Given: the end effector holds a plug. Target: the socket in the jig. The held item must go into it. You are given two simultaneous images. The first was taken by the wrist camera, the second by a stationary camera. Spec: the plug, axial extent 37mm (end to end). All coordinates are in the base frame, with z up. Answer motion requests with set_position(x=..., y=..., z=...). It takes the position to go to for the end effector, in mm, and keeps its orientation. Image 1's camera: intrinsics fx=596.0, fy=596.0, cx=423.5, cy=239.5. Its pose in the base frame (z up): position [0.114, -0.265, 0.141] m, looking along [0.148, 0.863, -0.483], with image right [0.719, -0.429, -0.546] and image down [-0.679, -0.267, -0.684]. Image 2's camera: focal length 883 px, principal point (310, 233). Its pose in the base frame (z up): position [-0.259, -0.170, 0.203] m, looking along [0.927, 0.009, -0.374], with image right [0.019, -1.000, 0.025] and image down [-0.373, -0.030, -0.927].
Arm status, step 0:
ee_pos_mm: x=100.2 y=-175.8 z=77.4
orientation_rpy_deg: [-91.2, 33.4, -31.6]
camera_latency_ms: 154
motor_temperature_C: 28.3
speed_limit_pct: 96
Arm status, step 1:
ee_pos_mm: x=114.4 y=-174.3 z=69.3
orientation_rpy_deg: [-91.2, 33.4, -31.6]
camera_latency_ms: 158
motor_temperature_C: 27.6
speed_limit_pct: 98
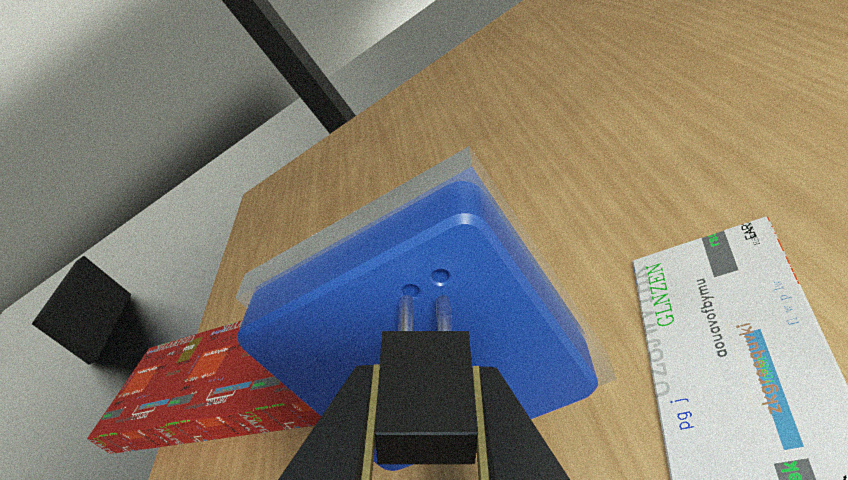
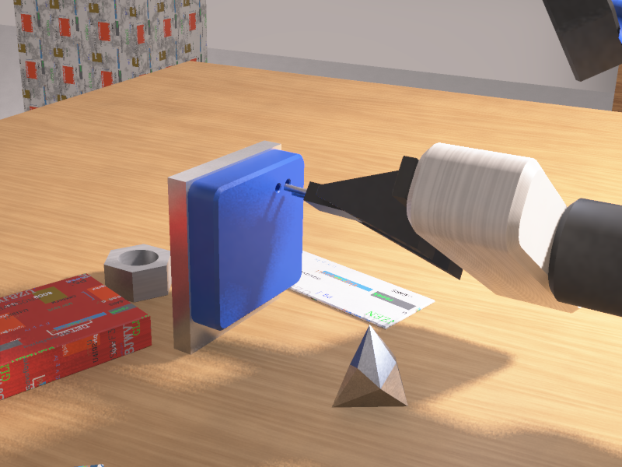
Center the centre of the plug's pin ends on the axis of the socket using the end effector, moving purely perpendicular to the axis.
set_position(x=115.0, y=-174.7, z=70.2)
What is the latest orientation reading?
[-91.2, 33.4, -31.6]
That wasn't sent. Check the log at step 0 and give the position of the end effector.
x=100.2 y=-175.8 z=77.4
